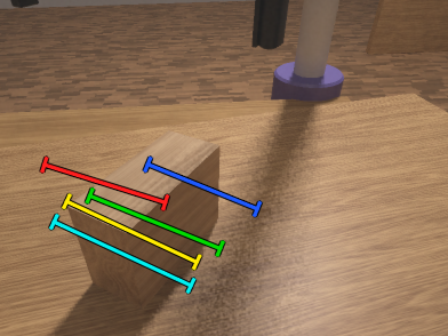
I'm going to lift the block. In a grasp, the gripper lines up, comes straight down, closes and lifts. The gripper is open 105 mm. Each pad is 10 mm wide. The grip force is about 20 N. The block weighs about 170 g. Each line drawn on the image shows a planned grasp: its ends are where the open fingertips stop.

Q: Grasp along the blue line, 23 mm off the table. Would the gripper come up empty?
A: Yes.
